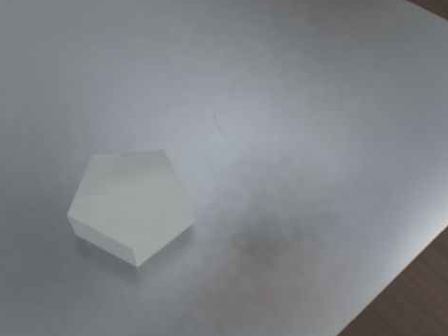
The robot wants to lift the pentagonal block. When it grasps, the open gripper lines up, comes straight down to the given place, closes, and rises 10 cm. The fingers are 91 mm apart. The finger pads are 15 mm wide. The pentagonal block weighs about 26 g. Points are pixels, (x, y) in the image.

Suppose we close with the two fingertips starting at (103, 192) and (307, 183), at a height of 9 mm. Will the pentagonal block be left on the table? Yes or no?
Yes
